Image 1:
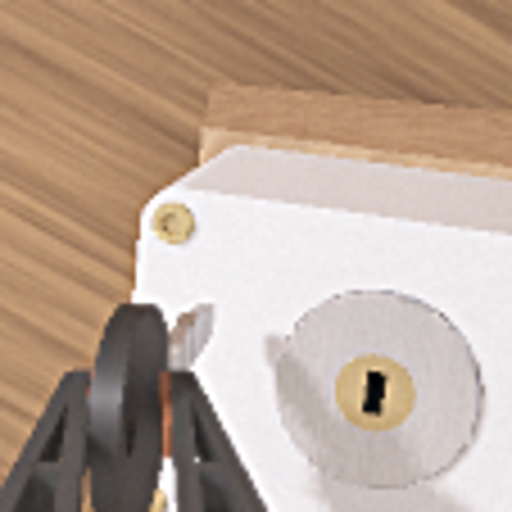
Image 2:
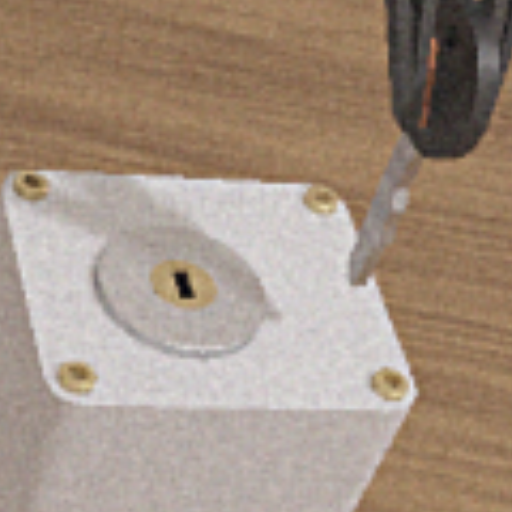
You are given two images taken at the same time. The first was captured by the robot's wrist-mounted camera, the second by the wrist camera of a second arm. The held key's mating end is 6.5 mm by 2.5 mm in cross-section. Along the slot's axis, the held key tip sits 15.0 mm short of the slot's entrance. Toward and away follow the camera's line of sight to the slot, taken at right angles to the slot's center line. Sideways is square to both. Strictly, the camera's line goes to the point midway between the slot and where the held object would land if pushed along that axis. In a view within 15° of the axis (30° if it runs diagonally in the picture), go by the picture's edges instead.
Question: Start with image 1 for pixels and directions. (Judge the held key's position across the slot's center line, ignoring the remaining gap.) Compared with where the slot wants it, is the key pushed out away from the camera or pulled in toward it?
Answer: Pulled in
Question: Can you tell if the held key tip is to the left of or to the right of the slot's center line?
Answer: left
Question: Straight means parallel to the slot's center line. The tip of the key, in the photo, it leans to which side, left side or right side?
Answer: left
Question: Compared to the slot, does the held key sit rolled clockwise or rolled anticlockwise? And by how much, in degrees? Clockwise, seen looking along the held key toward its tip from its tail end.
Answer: anticlockwise, 5°
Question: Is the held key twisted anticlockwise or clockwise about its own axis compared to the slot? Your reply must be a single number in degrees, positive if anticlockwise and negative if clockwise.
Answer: 5
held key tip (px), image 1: (207, 309)
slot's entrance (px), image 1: (374, 393)
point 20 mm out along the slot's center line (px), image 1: (358, 437)
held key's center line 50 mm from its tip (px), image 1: (119, 430)
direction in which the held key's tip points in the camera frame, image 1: [0.24, -0.23, 0.94]
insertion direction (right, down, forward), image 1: [0.28, -0.21, 0.94]
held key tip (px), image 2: (356, 282)
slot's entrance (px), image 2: (183, 284)
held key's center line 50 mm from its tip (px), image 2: (457, 47)
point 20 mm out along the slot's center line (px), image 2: (215, 201)
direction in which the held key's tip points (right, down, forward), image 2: [-0.18, 0.63, 0.76]
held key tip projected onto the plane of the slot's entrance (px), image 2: (327, 342)
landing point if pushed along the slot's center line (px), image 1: (229, 285)
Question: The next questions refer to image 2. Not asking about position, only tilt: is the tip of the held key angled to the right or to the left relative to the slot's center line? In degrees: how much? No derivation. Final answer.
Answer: right, 2°
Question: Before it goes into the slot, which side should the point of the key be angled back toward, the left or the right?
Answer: It should be angled back toward the left.
